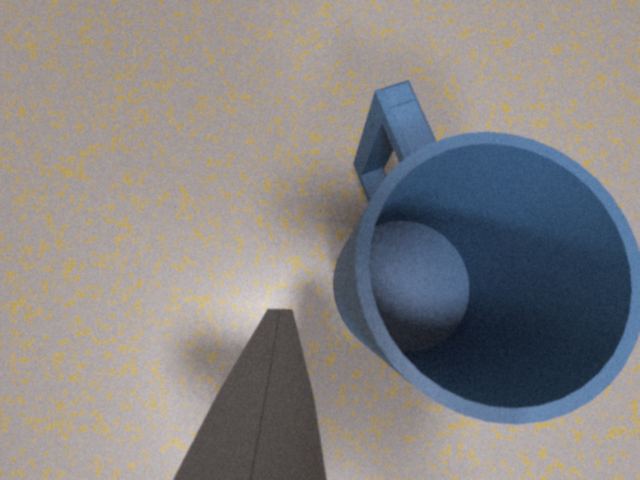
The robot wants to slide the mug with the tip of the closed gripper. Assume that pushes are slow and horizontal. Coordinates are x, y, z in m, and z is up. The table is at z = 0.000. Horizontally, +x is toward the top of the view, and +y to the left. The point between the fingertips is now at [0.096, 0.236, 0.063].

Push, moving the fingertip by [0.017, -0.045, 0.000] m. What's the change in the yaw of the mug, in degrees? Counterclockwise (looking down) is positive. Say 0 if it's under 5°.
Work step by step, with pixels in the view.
The push goes from [280, 326] to [414, 274].
In the view, it goes mostly right.
The center of mass is at [423, 265]. Projected to the push's height, it's at [444, 258].
The push's line passes through the center of mass.
Pushing right, through the center of mass, slides it with almost no turn.
Answer: 0

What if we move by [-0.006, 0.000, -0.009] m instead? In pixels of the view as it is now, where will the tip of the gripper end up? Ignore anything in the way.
[282, 343]

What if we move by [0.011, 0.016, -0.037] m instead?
[253, 294]

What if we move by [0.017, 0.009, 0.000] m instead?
[256, 275]

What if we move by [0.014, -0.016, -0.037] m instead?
[324, 287]

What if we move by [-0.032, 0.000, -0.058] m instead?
[290, 386]

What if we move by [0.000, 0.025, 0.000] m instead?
[203, 327]

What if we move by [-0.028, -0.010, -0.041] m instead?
[310, 384]
